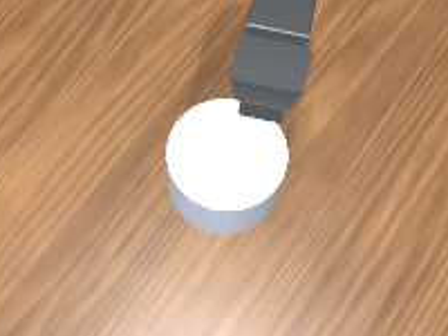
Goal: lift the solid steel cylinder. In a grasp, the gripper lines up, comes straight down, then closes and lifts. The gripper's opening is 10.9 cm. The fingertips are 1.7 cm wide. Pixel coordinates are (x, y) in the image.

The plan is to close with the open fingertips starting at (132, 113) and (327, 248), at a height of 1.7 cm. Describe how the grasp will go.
It's held firmly, and lifts cleanly.
